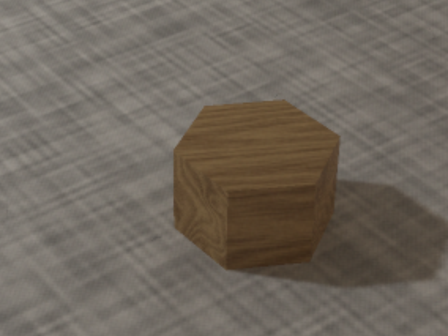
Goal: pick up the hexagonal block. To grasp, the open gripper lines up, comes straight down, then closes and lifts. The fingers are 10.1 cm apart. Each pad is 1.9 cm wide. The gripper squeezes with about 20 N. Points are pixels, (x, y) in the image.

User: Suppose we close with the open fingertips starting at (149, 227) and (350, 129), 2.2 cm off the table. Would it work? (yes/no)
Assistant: yes
